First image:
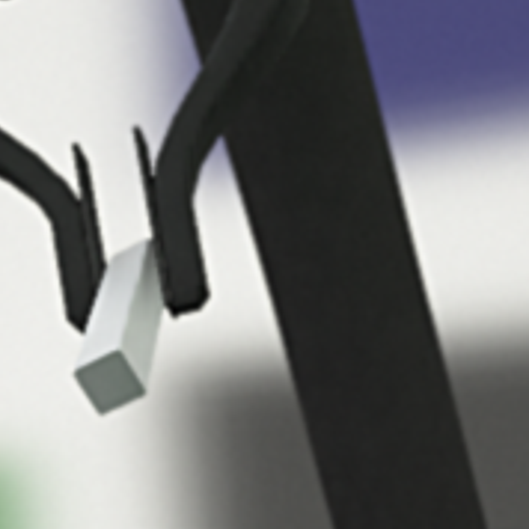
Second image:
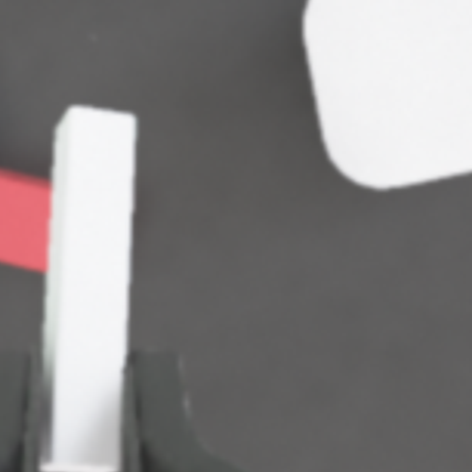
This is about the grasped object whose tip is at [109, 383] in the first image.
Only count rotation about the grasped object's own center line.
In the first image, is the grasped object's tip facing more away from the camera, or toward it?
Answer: Toward
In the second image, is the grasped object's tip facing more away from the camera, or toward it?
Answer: Away
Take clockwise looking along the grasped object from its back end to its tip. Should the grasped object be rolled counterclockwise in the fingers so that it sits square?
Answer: Yes
